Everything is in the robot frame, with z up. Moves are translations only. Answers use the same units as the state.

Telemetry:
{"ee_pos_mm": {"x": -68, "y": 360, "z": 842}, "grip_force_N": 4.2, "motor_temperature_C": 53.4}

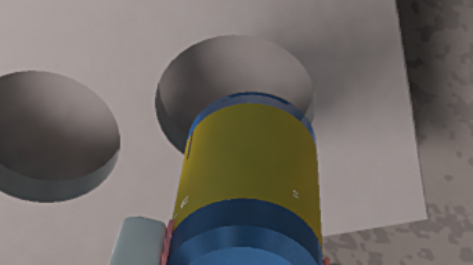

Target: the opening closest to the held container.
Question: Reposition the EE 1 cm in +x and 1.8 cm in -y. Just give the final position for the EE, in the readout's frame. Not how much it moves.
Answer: {"x": -58, "y": 342, "z": 842}
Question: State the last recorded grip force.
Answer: 4.2 N
